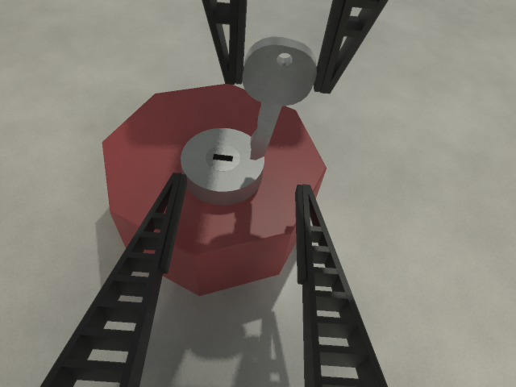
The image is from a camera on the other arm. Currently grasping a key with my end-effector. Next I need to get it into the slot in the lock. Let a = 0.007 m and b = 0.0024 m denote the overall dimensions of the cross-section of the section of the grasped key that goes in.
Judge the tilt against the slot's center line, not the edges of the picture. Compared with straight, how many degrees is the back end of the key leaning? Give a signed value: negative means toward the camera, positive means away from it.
-1.6°

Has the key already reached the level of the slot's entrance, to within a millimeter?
No

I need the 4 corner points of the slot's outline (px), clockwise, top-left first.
[213, 153], [233, 156], [232, 161], [212, 159]

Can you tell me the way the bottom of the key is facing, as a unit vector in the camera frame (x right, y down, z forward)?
[-0.21, 0.55, 0.81]

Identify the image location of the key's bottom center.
[253, 157]

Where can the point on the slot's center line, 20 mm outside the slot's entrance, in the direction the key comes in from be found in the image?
[223, 118]

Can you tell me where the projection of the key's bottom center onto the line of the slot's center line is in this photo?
[223, 143]

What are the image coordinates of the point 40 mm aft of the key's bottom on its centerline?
[281, 64]

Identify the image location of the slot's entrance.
[222, 157]

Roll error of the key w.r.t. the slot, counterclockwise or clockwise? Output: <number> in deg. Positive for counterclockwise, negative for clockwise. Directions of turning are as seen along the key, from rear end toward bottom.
+1.9

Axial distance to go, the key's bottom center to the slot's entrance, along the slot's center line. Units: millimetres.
8 mm

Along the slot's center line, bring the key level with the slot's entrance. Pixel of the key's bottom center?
[251, 171]

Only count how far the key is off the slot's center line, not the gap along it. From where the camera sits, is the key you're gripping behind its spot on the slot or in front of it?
In front
